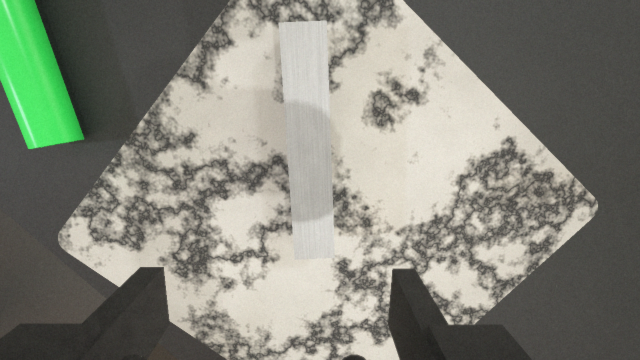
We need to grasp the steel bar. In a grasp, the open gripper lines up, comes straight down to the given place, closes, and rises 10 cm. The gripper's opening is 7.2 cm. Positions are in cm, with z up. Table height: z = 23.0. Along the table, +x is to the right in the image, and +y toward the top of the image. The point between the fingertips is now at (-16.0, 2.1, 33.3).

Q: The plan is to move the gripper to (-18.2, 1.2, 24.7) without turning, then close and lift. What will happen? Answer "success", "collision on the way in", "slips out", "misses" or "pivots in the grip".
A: collision on the way in
